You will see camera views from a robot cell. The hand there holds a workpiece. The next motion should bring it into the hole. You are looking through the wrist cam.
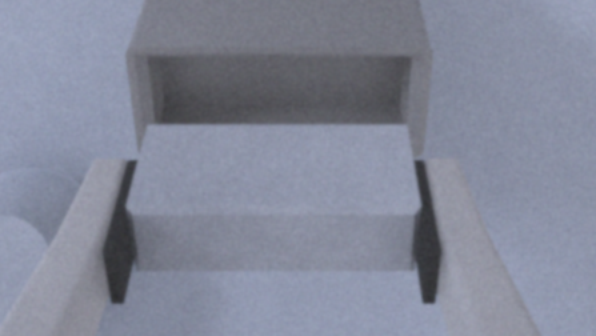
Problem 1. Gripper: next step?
It's lined up and straight, so push it straight in.
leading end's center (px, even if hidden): (278, 153)
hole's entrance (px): (280, 104)
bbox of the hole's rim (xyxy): [145, 62, 413, 143]
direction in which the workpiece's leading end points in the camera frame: [0.00, -0.49, 0.87]
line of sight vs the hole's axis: 38°
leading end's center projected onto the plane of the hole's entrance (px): (280, 104)
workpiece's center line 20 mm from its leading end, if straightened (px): (274, 237)
